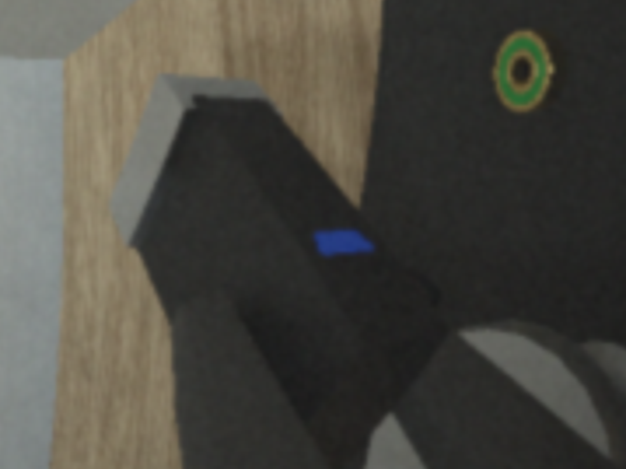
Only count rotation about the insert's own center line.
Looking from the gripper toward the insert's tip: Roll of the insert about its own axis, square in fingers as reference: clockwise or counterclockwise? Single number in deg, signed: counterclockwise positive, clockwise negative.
-7.7
